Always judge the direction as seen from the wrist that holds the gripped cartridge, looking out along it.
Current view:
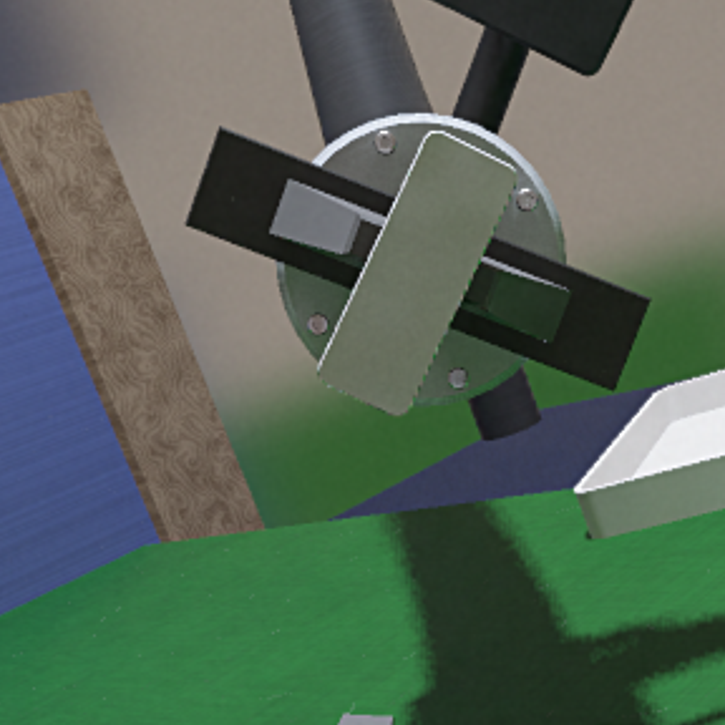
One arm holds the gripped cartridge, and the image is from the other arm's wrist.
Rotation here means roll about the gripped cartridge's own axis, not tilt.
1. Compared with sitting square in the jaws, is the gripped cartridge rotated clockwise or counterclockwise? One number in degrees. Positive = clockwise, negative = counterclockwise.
-4.5
